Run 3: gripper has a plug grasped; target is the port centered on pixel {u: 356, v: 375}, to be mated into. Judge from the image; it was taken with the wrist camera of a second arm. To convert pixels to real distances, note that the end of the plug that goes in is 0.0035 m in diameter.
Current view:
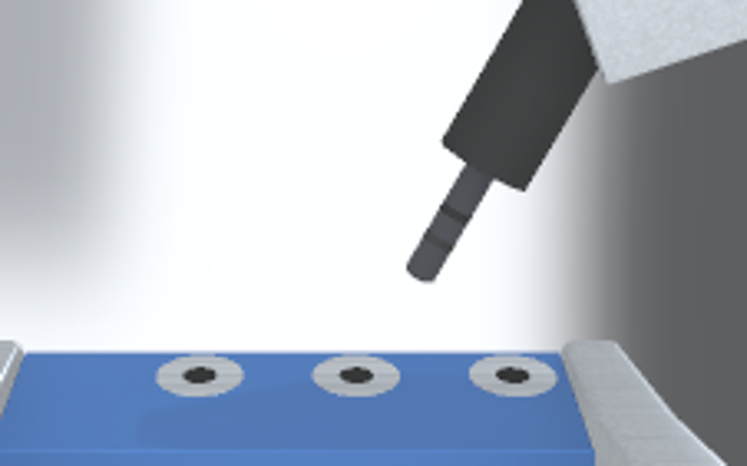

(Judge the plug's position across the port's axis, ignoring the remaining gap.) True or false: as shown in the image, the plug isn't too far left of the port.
True
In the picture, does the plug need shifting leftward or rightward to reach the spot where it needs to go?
It needs shifting leftward.
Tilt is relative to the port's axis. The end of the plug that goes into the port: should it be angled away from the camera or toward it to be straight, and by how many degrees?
Away from the camera, 9°
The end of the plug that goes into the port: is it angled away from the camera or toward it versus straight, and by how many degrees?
Toward the camera, 9°
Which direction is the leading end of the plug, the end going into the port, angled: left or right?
left
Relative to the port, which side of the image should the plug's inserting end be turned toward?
Right
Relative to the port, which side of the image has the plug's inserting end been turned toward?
Left
